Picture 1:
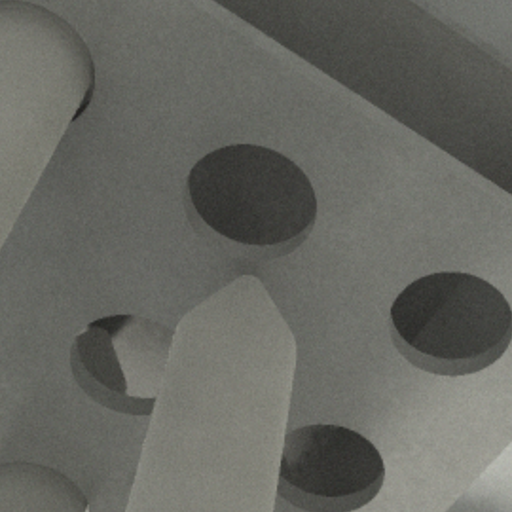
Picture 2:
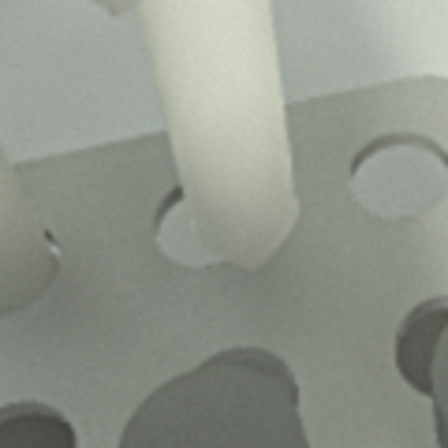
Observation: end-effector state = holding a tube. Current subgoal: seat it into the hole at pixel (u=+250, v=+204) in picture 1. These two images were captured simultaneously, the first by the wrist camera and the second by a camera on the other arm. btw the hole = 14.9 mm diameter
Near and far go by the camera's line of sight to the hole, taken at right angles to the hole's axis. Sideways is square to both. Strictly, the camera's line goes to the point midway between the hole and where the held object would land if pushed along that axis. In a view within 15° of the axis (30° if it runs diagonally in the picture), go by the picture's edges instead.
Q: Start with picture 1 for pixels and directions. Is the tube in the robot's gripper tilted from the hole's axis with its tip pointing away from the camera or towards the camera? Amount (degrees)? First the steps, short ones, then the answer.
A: If it were straight, the tube would be seen about 33° from end-on
It's seen about 35° from end-on
Its back end leans 35 - 33 = 2° away from the camera, so its tip points towards the camera
So: towards, 2°

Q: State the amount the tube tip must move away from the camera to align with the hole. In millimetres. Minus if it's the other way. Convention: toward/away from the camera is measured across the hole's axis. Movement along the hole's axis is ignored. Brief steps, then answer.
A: Picture 1: tip at (248, 286), hole at (250, 204)
Picture 2: tip at (253, 259), hole at (207, 219)
Let g be the gap along the axis, d the offset away from picture 1's camera, and s the offset to the right in picture 1
s ≈ 2.2 mm
In picture 1 it looks 9.2 mm out along the axis: 0.51 g + 0.86 d - 0.01 s = 9.2
In picture 2 it looks -6.9 mm out along the axis: 0.55 g - 0.82 d + 0.18 s = -6.9
Solving: g = 1.4 mm, d = 9.9 mm
So: -9.9

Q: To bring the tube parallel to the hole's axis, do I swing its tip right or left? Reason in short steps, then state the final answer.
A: Tip at (248, 286)
30 mm back along its center line: (212, 458)
If it were straight, that would be at (205, 449)
The difference has a component of 8.4 px right
At about 10.34 px/mm, that's 8.4 / 10.34 = 0.8 mm
Its back end leans asin(0.8 / 30) = 2° that way, so its tip points left
So: right

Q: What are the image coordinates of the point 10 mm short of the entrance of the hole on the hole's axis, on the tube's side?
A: (237, 249)

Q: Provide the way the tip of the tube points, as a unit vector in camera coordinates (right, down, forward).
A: [-0.03, -0.60, 0.80]

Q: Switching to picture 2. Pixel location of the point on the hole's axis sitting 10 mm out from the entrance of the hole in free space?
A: (195, 180)

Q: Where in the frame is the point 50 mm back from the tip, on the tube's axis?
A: (208, 22)

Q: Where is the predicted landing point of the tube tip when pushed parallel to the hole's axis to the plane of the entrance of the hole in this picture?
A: (254, 264)

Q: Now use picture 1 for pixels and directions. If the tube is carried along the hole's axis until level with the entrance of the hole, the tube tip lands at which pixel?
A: (249, 280)

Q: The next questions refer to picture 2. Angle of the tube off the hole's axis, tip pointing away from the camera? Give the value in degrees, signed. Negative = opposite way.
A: 1

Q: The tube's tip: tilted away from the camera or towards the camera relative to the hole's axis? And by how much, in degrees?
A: away, 1°
